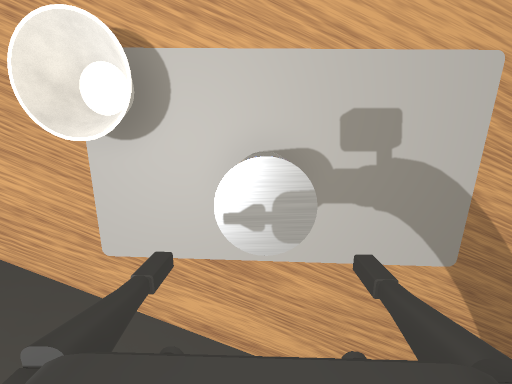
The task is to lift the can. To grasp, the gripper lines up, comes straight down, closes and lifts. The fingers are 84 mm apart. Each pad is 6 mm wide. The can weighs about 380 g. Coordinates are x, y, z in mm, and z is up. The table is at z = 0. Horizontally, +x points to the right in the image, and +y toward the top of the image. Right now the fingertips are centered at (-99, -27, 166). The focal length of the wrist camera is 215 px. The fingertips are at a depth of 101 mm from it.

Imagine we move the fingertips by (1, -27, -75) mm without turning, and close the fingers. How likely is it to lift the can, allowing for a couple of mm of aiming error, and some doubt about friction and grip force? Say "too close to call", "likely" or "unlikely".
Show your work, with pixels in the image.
Open fingertips: (213, 241) and (314, 242)
Their height above the table: 91 mm
Way in: clear.
The fingers overlap it by 19 mm from their tips.
They only catch its edge, so the first finger pushes it aside.
Answer: unlikely
